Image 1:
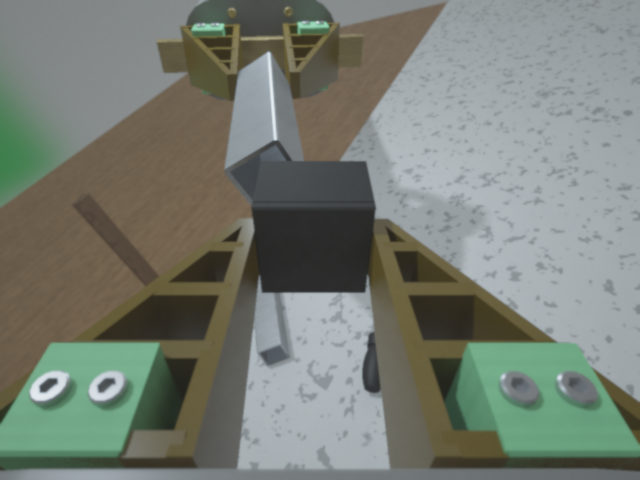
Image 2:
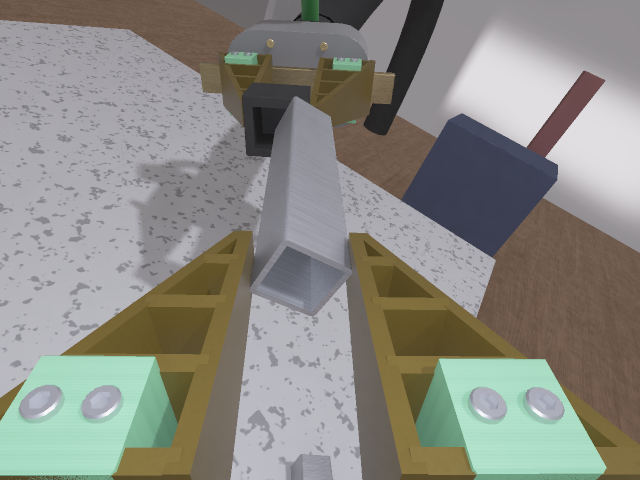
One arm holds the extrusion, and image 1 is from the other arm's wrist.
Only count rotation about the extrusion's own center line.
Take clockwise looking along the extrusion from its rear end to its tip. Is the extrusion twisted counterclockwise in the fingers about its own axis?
No

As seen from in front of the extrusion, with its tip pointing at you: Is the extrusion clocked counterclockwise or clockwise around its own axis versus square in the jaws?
Counterclockwise

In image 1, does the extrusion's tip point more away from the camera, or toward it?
Toward
